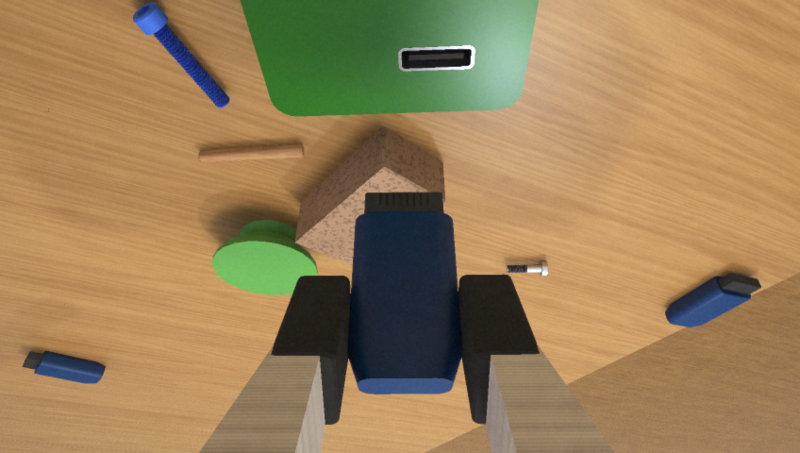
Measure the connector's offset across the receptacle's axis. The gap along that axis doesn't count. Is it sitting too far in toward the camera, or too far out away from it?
Too far out away from it

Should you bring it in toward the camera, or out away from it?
In toward the camera

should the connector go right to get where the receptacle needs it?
yes

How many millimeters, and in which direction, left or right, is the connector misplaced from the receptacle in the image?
9.2 mm, left

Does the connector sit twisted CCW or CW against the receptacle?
It sits twisted 1.8° CW.
